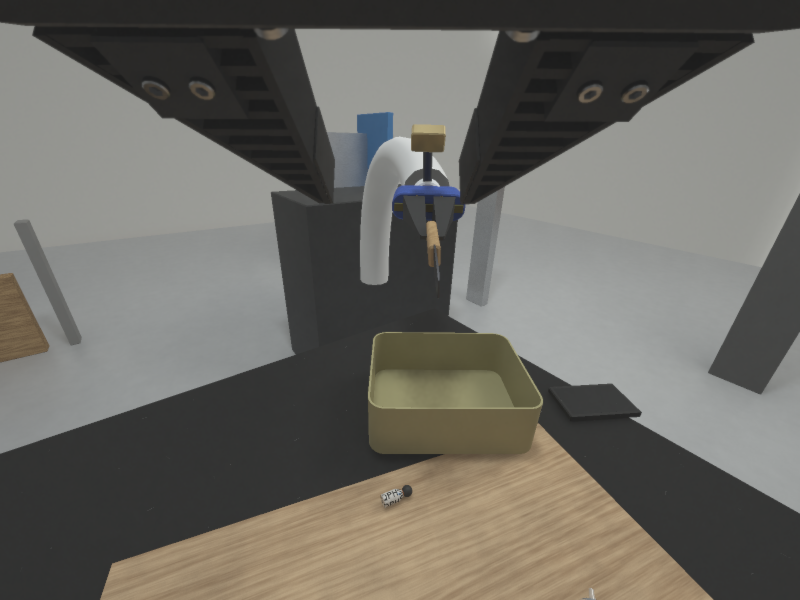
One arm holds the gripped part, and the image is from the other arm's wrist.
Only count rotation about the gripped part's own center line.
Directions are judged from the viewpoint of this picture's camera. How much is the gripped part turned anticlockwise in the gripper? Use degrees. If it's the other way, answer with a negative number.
+4
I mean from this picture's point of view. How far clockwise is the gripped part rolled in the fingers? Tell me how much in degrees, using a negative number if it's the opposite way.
-4
